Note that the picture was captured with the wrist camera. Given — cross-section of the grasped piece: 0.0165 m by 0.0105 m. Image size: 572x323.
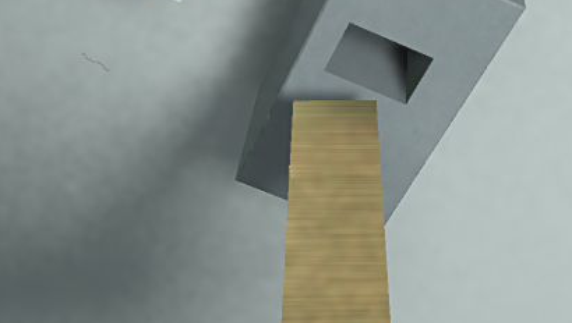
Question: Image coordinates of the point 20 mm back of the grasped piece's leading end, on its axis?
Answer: [335, 187]
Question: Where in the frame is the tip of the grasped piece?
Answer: [335, 121]
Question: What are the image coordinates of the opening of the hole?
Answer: [378, 64]
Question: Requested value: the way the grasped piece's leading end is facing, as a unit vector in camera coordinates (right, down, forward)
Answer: [-0.01, -0.57, 0.82]
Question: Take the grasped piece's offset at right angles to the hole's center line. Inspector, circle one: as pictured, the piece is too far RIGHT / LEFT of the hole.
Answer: Left
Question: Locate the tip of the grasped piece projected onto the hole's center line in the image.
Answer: [376, 86]
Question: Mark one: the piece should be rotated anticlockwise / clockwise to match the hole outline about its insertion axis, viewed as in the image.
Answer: clockwise
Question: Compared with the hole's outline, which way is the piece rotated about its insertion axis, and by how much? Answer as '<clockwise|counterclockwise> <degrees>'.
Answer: counterclockwise 24
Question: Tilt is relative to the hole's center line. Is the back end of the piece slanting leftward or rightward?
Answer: It slants rightward.
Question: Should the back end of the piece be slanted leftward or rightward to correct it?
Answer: It should be slanted leftward.
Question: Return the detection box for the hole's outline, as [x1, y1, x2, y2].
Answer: [323, 22, 434, 104]
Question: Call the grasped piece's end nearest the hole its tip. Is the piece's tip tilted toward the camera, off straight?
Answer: Yes.
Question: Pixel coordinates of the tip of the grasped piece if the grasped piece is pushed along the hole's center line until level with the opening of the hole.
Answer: [338, 98]
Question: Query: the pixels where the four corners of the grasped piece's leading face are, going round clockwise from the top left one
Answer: [293, 100], [376, 100], [375, 141], [294, 141]
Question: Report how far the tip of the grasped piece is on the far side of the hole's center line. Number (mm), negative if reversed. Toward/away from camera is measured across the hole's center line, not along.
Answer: +9.4
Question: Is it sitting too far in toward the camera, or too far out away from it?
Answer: Too far out away from it
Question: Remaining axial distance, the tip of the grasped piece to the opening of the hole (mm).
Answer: 8.2 mm
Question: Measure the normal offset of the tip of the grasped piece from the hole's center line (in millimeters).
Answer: 12.1
